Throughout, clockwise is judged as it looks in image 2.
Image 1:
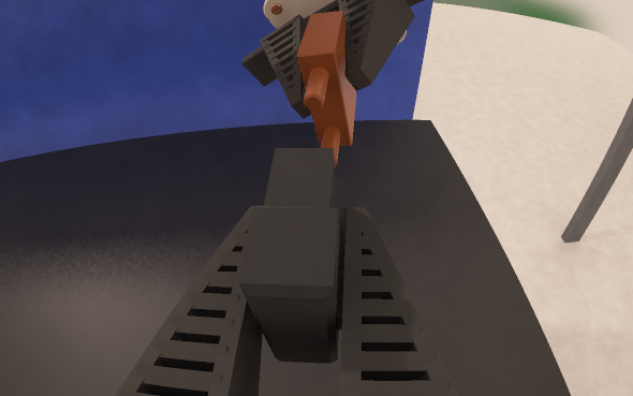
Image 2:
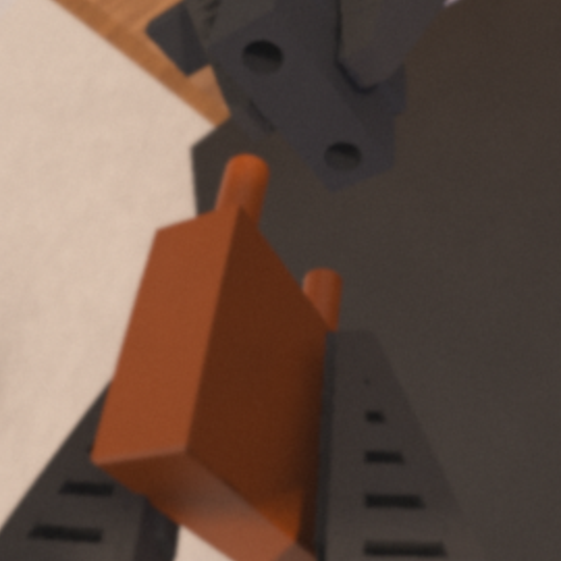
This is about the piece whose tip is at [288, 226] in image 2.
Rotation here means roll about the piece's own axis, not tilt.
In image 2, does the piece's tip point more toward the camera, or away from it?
away
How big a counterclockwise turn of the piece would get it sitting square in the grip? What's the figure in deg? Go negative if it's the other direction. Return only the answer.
-24.6
